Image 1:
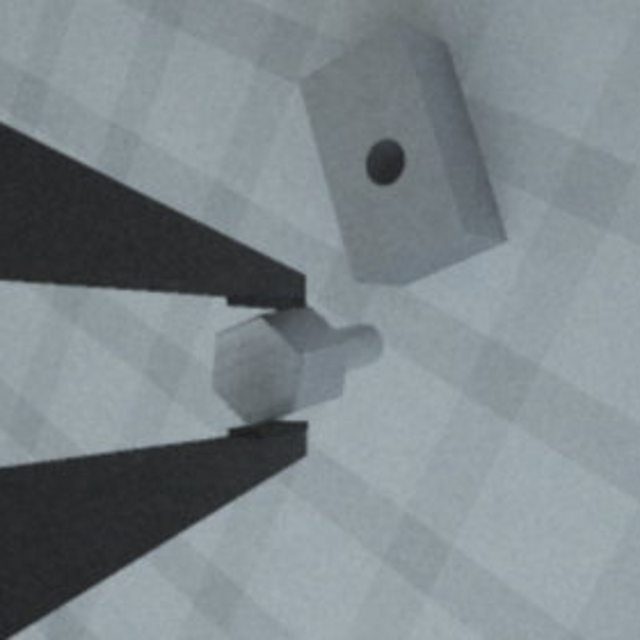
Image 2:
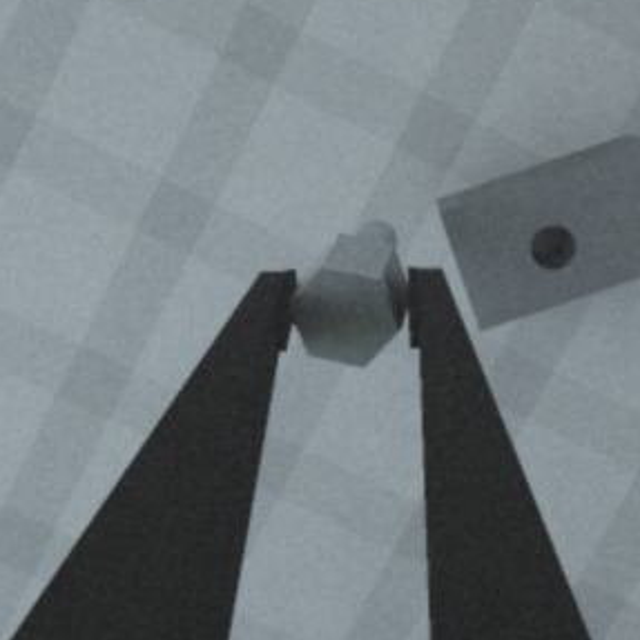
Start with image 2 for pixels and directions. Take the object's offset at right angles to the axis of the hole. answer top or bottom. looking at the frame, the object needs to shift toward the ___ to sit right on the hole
bottom
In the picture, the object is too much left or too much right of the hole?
Too much left
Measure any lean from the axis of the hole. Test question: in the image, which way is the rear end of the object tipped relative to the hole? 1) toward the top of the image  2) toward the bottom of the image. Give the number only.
2
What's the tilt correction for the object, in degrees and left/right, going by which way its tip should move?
6° left
